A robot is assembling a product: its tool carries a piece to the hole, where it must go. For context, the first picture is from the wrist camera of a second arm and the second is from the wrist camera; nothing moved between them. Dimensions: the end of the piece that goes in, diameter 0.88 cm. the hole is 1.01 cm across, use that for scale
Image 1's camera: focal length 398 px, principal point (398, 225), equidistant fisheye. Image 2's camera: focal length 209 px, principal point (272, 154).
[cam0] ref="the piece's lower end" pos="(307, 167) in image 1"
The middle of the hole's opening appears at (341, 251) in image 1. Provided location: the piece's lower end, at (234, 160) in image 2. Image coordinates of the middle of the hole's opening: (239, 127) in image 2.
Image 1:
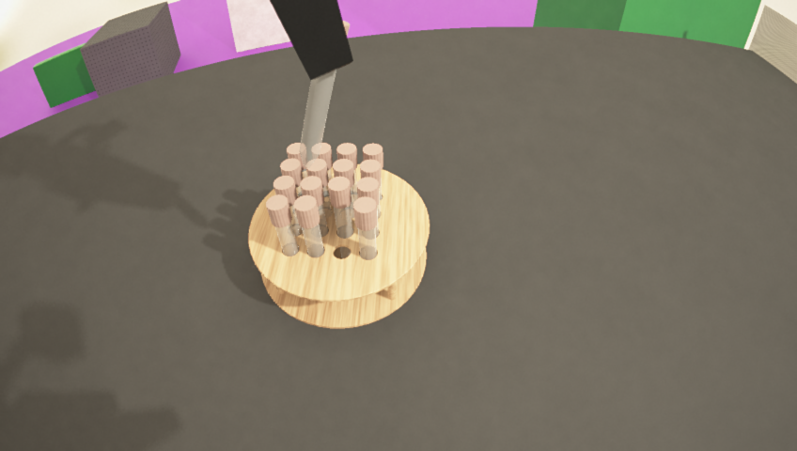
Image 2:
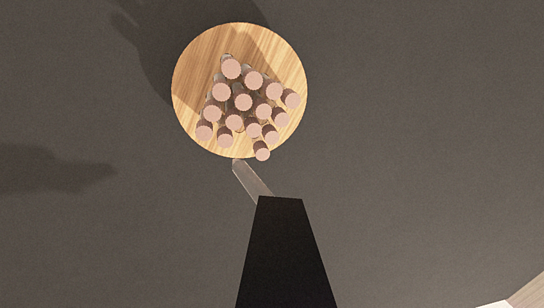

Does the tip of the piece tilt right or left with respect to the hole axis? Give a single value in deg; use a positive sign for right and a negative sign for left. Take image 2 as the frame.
-16.2
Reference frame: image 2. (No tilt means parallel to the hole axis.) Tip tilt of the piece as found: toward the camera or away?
As found, the tip is tilted 2.2° toward the camera.
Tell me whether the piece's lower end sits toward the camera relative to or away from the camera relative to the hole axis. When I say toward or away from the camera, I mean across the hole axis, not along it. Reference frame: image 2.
toward
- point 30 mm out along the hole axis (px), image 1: (336, 213)
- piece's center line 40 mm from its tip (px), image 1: (321, 83)
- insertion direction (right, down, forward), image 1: [-0.01, 0.67, 0.74]
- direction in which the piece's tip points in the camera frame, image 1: [-0.27, 0.73, 0.63]
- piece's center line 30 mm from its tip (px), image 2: (256, 189)
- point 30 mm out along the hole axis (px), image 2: (243, 143)
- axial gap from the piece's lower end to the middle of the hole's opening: 5.87 cm
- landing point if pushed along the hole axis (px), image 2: (228, 122)
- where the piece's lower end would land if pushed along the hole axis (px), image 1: (323, 250)
